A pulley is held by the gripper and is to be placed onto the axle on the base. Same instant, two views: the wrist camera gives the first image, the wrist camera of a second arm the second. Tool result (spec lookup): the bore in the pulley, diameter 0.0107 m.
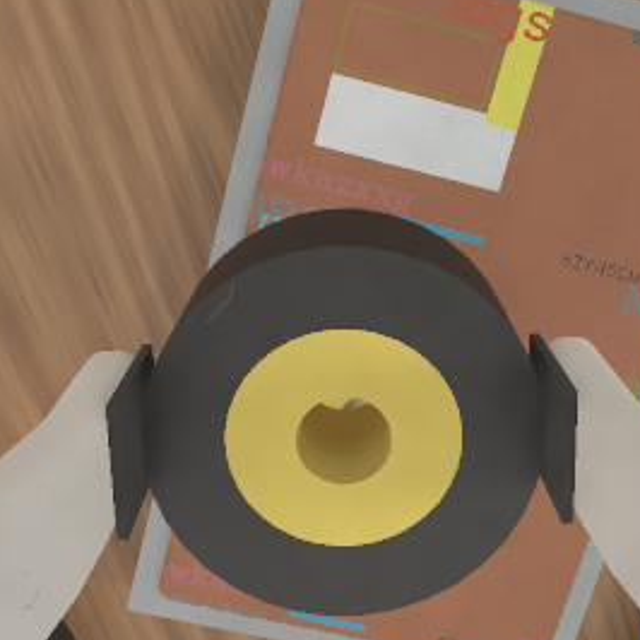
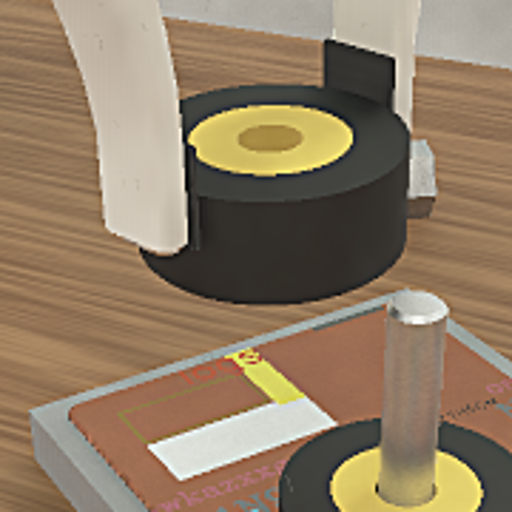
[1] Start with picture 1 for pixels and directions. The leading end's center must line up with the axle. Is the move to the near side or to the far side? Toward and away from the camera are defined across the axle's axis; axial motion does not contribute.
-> Far side
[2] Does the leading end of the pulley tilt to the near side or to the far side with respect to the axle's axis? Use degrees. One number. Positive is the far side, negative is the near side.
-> 0
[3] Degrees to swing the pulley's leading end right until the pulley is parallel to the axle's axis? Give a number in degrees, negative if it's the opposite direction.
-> -1
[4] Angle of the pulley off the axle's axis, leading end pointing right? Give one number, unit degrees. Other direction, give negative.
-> 1
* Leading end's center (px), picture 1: [344, 372]
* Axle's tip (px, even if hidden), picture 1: [376, 544]
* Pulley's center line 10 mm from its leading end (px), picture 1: [344, 407]
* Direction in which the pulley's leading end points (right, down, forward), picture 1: [-0.02, -0.22, 0.98]
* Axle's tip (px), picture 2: [417, 303]
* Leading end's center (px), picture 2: [272, 240]
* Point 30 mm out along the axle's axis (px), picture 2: [428, 124]
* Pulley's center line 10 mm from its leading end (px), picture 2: [271, 185]
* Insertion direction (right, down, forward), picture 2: [0.03, 0.79, 0.61]
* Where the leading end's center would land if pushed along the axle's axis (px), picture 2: [272, 257]
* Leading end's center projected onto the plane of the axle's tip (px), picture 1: [344, 362]
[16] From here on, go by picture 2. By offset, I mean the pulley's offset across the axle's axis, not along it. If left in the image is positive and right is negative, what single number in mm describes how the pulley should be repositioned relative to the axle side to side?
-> -23.9 mm
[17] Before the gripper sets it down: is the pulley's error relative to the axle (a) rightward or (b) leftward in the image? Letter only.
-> b
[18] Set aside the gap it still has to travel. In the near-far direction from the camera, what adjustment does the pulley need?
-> Move it nearer the camera.
